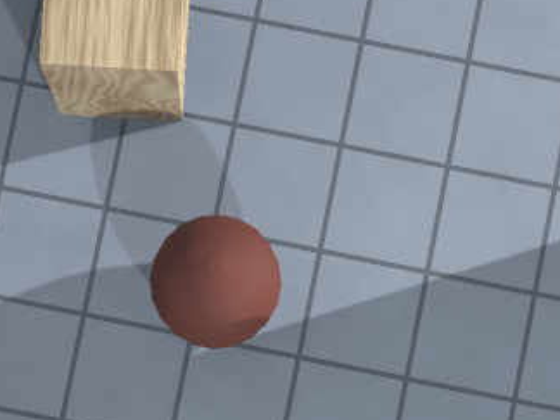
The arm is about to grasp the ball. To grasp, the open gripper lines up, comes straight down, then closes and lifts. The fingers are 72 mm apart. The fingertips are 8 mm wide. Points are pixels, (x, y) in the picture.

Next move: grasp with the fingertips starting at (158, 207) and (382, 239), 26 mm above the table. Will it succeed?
No
